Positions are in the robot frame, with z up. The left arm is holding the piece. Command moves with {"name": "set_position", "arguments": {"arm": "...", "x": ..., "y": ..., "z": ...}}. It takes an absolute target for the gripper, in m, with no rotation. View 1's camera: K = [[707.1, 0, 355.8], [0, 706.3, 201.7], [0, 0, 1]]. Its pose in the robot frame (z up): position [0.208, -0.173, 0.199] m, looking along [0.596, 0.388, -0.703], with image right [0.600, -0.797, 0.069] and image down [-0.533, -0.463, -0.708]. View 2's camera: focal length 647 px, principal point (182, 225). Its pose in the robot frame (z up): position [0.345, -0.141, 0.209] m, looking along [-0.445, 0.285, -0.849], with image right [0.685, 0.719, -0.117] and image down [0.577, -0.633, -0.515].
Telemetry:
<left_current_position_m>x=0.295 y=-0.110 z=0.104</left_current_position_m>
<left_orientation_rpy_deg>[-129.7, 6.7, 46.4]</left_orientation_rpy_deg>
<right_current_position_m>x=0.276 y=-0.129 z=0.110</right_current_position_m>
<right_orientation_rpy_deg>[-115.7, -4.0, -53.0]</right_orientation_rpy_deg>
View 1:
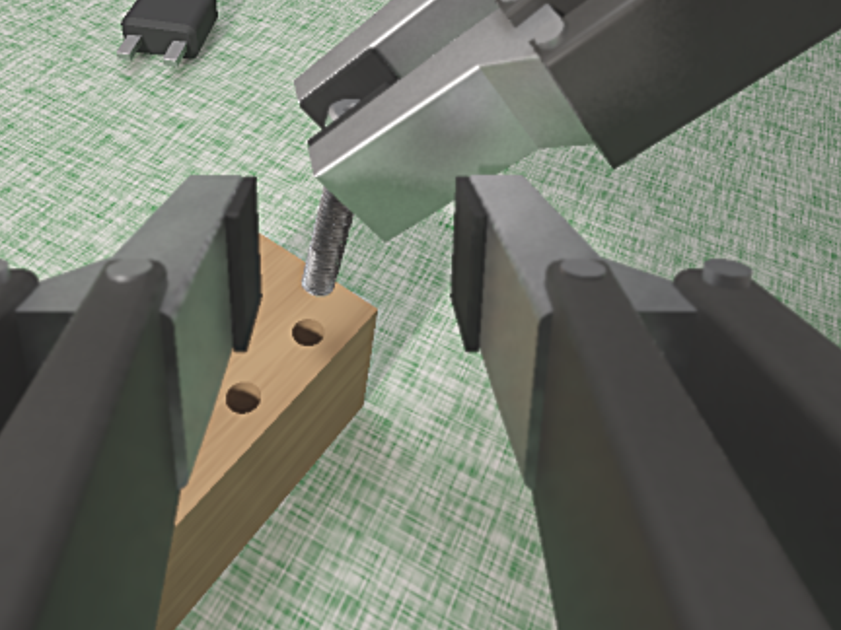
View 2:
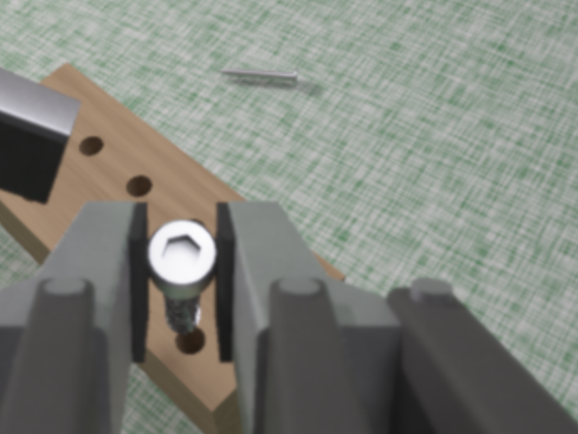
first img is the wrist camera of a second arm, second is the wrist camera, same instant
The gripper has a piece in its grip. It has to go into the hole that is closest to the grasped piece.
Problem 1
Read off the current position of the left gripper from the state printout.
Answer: x=0.295 y=-0.110 z=0.104
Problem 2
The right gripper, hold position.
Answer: {"name": "set_position", "arguments": {"arm": "right", "x": 0.276, "y": -0.129, "z": 0.110}}
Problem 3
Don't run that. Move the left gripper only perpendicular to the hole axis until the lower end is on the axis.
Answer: {"name": "set_position", "arguments": {"arm": "left", "x": 0.294, "y": -0.109, "z": 0.104}}
